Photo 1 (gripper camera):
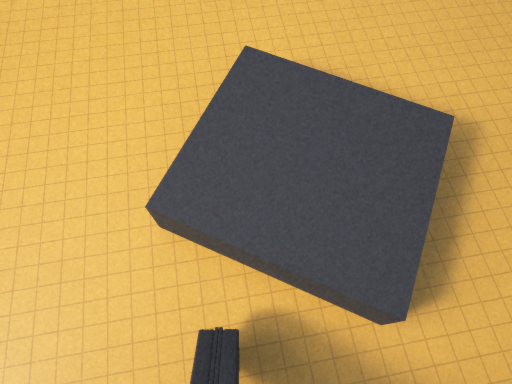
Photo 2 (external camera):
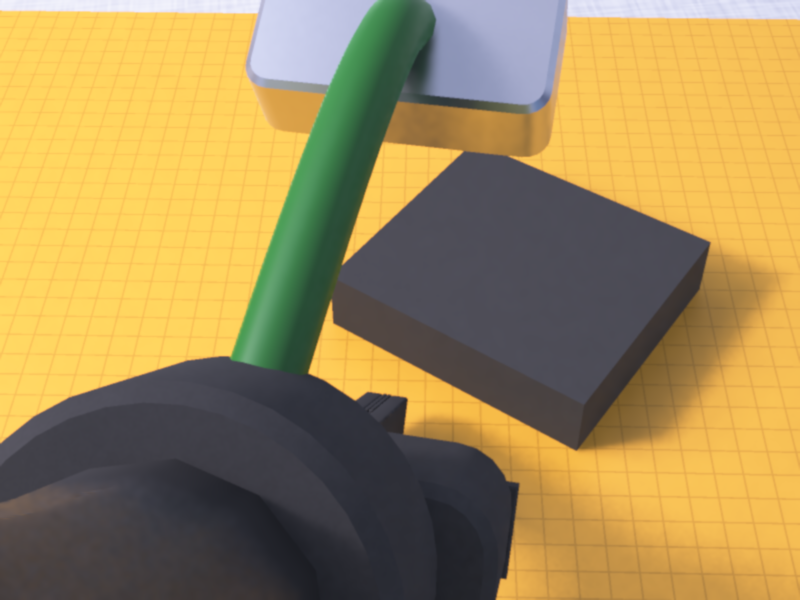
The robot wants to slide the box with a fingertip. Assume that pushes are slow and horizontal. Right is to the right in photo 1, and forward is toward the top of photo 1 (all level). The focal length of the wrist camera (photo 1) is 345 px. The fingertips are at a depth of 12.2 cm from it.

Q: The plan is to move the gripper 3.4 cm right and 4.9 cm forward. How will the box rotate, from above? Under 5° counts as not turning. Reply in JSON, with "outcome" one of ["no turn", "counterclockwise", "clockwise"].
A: {"outcome": "counterclockwise"}
